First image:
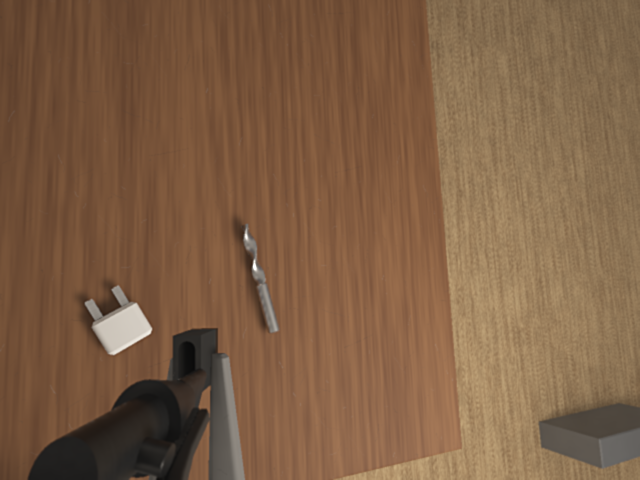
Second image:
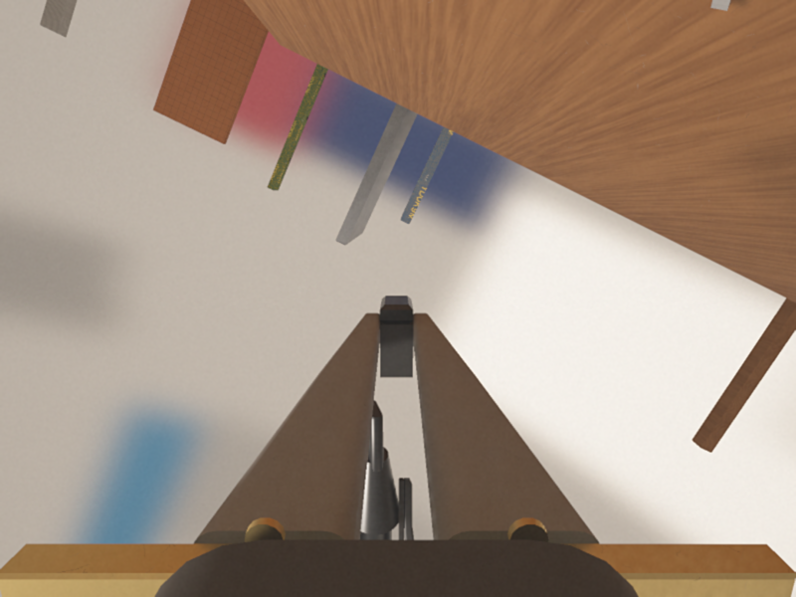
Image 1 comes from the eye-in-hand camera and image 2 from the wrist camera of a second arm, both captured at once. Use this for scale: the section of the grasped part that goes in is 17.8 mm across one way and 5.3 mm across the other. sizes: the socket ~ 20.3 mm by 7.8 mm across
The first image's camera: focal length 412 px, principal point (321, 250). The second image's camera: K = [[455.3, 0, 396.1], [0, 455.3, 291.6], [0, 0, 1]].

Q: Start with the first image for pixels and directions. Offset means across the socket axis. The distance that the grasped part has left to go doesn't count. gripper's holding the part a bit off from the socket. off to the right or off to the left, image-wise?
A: to the right
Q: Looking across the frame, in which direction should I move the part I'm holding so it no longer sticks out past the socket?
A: To the left.
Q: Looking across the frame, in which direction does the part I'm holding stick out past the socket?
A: To the right.
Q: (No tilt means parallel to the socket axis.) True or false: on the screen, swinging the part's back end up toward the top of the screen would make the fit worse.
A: True
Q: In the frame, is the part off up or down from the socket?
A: down
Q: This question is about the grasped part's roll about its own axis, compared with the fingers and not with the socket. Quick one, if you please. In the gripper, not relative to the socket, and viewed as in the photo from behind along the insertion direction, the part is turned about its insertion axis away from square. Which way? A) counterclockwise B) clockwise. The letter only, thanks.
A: B
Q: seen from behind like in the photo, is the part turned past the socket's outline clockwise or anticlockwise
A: clockwise
